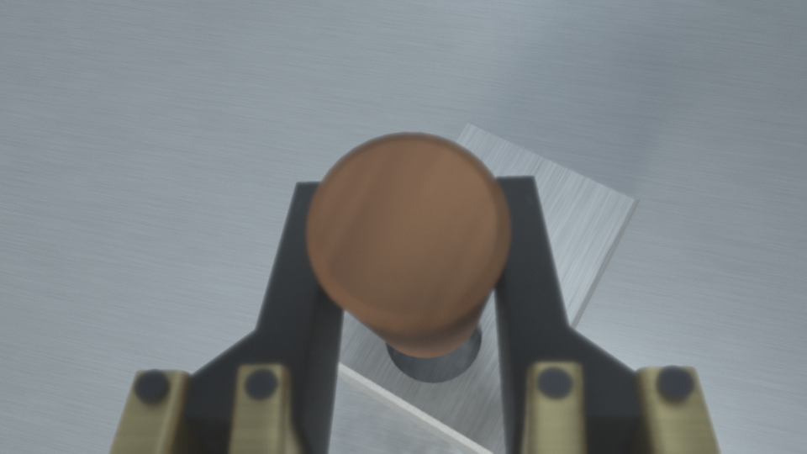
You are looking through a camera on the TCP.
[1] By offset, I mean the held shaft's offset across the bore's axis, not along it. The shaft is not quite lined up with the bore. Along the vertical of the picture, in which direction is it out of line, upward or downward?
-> Upward
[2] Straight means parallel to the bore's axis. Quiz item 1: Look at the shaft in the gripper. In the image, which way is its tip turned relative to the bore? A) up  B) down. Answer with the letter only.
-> A
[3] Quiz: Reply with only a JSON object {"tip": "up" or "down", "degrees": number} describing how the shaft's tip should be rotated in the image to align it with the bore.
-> {"tip": "down", "degrees": 7.6}
